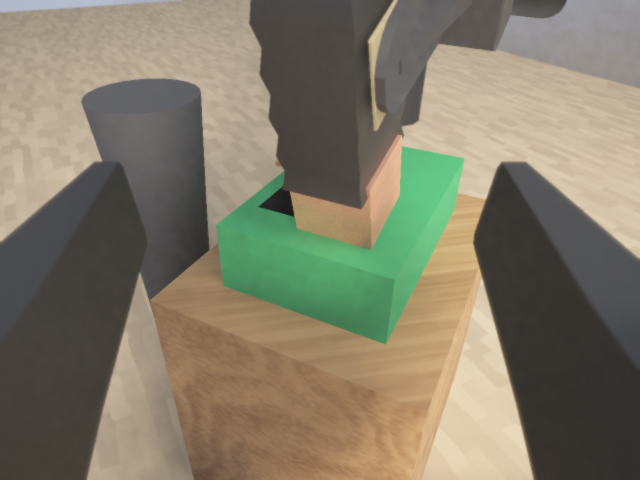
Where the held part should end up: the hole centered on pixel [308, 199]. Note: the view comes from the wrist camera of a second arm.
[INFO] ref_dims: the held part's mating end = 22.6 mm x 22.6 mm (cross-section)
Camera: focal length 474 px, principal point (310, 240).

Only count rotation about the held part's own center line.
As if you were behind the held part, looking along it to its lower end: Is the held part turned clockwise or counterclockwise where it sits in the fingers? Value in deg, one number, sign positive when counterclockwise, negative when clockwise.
0

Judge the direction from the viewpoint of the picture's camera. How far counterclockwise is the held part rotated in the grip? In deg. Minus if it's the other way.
0
